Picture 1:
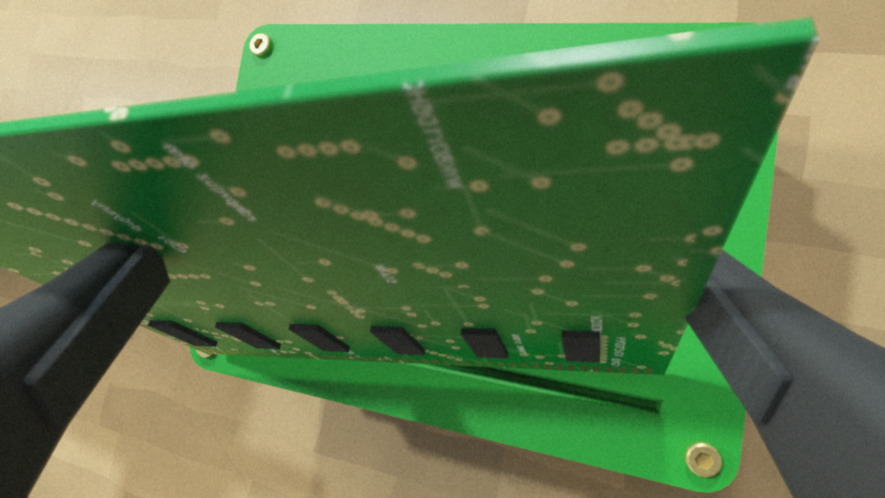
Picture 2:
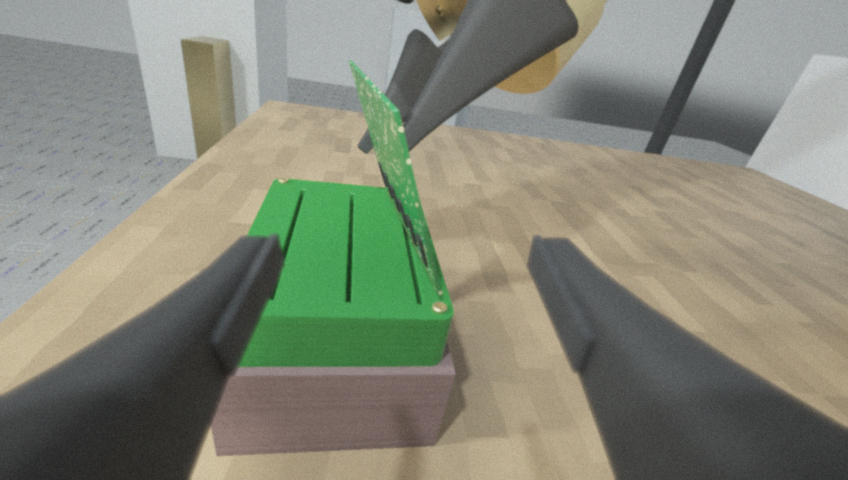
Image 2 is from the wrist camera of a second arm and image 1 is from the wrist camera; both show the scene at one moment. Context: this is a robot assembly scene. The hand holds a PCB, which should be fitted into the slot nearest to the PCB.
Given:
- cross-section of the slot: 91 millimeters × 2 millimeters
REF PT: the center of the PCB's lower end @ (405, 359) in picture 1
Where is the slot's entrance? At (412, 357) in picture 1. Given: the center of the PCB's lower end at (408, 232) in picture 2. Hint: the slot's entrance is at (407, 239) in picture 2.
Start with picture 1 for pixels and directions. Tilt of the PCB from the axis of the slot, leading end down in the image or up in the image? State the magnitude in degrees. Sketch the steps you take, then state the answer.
Leading end at (405, 359)
50 mm back along its center line: (251, 231)
If it were straight, that would be at (219, 415)
The difference has a component of 170.1 px up in the image
At about 9.84 px/mm, that's 170.1 / 9.84 = 17.3 mm
Its back end leans asin(17.3 / 50) = 20° that way, so its leading end points down in the image
Answer: down, 20 degrees
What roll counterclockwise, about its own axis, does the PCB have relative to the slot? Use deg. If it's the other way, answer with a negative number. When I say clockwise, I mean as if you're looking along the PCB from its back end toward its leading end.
9
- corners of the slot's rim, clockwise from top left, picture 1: (231, 315), (650, 400), (648, 412), (229, 324)
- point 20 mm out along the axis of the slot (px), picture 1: (369, 370)
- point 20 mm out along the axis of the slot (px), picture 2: (413, 200)
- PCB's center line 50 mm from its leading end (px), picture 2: (380, 127)
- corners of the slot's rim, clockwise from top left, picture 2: (397, 198), (401, 199), (422, 300), (417, 300)
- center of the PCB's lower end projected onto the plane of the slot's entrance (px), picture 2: (407, 239)
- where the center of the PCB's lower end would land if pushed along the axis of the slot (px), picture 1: (412, 357)
